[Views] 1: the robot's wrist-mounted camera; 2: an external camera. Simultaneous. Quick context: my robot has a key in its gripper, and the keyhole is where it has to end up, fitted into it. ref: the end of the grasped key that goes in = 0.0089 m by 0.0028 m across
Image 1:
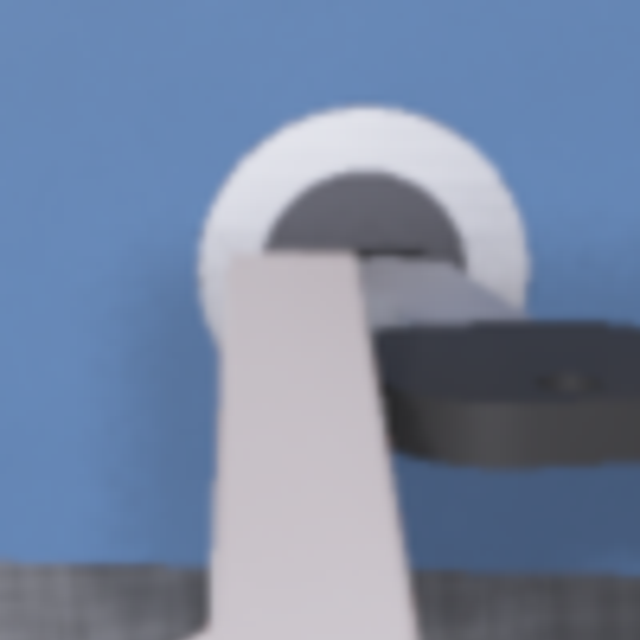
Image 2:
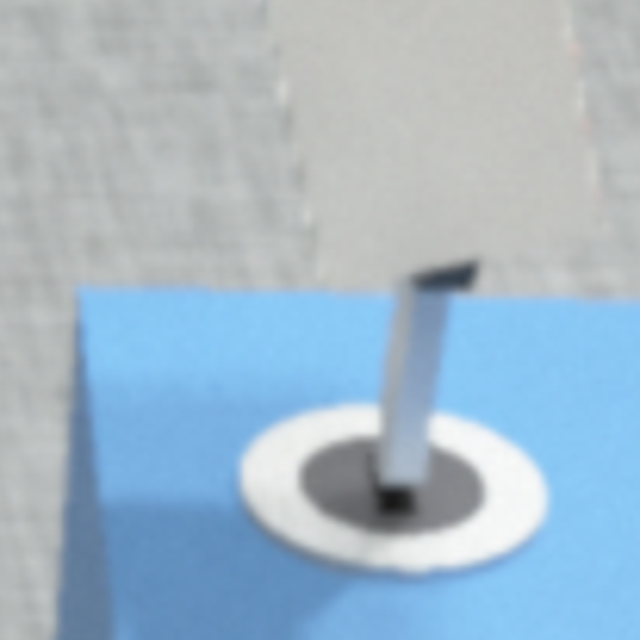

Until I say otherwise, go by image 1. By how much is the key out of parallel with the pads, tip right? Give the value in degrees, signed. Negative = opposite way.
-11
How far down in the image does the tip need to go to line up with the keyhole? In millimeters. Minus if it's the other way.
0
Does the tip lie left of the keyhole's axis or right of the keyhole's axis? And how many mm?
1 mm right
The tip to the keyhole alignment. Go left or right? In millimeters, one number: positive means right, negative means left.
-1
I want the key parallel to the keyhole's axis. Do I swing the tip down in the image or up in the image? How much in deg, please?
0°
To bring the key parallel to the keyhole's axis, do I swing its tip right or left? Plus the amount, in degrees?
11° right
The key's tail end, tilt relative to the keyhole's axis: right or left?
right
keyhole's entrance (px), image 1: [363, 271]
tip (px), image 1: [375, 276]
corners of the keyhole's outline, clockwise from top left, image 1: [299, 248], [429, 251], [427, 294], [297, 291]
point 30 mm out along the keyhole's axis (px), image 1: [402, 365]
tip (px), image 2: [395, 471]
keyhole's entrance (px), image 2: [392, 485]
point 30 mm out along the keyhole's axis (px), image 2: [428, 143]
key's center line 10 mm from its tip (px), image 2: [409, 375]
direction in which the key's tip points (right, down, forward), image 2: [-0.05, 0.73, 0.69]
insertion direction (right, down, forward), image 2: [-0.05, 0.84, 0.53]
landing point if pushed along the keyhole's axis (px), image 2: [393, 490]
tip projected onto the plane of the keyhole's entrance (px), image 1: [373, 272]
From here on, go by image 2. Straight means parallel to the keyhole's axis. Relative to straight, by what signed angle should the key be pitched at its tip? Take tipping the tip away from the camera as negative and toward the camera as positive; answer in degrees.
+11°
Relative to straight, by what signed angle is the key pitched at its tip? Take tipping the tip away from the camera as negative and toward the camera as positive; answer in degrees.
-11°
